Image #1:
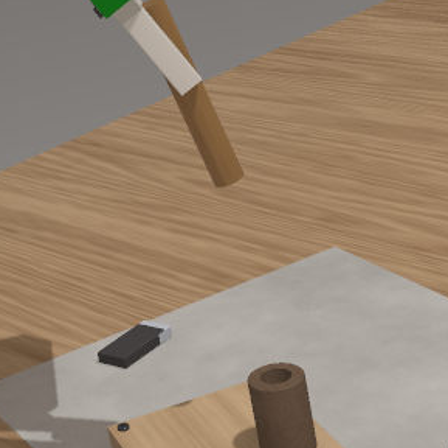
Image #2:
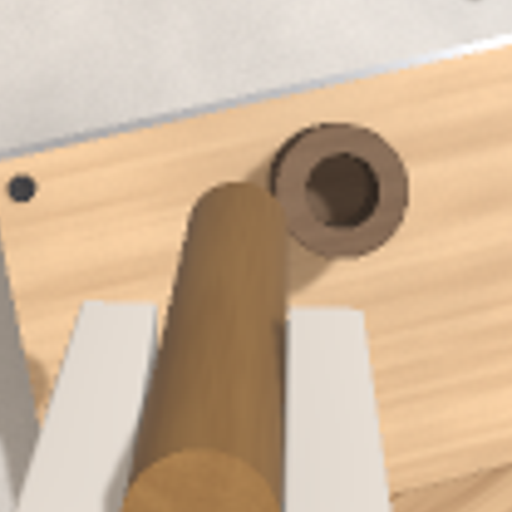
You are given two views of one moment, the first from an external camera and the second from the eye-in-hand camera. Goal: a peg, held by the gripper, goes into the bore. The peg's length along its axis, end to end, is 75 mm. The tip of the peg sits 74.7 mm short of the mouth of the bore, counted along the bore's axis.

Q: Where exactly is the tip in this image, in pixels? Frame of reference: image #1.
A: [229, 179]

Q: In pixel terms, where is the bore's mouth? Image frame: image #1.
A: [275, 376]

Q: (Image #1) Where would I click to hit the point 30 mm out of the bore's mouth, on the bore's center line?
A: [263, 305]

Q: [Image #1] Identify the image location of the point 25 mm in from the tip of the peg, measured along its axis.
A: [202, 121]

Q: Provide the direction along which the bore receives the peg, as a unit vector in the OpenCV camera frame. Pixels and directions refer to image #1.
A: [0.22, 0.93, 0.29]

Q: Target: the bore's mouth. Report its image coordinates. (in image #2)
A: [342, 191]

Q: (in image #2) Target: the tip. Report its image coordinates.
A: [238, 230]

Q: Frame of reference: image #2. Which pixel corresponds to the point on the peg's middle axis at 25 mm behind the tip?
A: [228, 302]

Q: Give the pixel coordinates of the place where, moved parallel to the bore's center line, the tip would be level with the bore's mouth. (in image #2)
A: [226, 202]

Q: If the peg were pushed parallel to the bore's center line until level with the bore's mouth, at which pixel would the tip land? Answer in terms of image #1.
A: [261, 355]

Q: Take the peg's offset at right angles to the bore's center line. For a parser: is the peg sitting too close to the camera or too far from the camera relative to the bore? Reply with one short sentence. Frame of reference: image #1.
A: It is too far from the camera.

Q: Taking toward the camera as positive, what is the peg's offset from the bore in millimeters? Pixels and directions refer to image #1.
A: -18.4 mm

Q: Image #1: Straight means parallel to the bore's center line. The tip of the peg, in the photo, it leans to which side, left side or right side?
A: right

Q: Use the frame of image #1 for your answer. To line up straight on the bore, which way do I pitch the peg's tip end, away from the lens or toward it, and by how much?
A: Away from the lens, 2°

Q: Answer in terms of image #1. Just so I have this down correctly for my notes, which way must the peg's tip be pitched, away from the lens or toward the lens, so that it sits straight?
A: Away

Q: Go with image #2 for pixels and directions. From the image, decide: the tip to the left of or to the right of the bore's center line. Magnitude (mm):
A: Left, 18.7 mm
